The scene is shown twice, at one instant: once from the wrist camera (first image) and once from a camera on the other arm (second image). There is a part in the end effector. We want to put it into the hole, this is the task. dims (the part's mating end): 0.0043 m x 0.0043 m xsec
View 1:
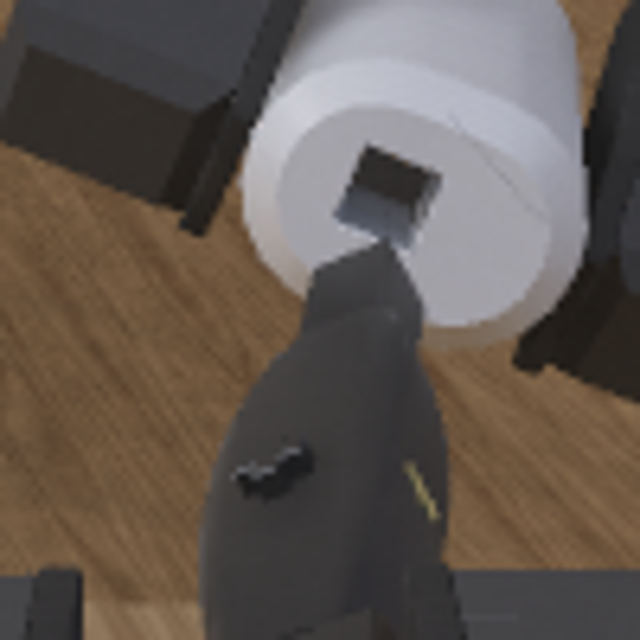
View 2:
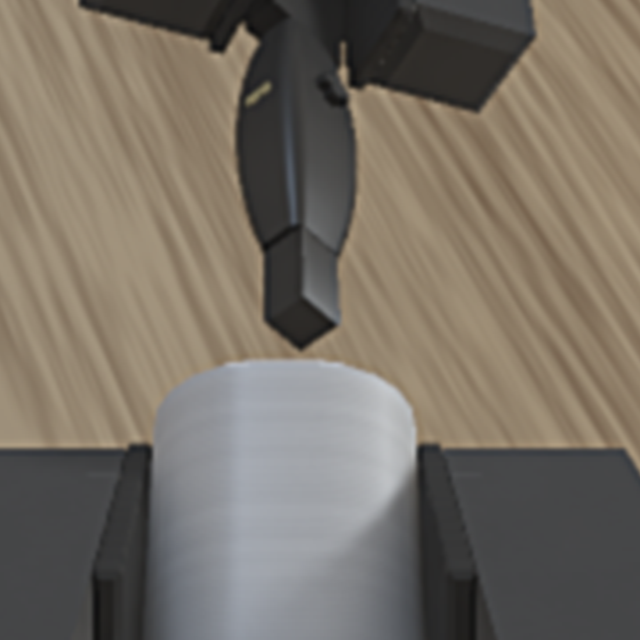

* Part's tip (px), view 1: [369, 286]
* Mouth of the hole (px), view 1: [388, 199]
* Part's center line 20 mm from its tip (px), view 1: [336, 461]
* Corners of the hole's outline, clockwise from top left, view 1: [365, 144], [444, 177], [411, 252], [332, 220]
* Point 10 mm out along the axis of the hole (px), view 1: [381, 250]
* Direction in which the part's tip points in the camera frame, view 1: [0.14, -0.40, 0.91]
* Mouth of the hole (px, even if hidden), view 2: [305, 405]
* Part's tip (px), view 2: [302, 324]
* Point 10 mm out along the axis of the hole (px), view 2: [304, 305]
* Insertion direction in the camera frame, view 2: [0.00, 0.69, -0.73]
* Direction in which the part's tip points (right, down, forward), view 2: [0.01, 0.59, -0.81]
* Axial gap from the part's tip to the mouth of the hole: 9.9 mm
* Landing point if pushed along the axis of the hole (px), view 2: [303, 422]
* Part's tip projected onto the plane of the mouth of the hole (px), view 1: [377, 233]

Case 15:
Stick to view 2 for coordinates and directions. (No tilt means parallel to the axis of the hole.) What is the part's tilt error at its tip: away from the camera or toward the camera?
The tip is off by 8° toward the camera.

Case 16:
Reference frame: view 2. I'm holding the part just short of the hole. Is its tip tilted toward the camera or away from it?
Toward the camera.

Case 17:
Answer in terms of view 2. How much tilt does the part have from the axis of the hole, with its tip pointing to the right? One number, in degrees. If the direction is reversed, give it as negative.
1

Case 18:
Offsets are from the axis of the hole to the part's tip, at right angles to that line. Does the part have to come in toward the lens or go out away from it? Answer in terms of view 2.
in

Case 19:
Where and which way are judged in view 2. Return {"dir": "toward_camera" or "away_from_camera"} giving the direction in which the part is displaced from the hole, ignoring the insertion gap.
{"dir": "away_from_camera"}

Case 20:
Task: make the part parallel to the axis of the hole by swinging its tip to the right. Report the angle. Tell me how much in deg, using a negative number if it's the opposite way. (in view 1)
-1

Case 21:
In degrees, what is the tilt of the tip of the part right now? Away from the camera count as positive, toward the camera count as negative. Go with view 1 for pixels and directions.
-8°

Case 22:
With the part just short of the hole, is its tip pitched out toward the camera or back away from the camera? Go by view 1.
Out toward the camera

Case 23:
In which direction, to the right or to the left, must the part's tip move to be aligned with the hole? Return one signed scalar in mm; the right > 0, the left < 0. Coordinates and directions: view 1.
0.3
